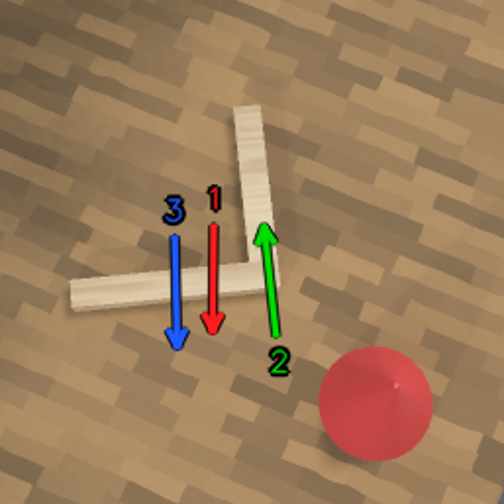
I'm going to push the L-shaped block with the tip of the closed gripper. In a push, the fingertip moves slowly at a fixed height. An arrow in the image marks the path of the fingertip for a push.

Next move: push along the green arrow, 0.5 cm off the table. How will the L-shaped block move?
It slides, and turns counterclockwise by about 25° (seen from above).
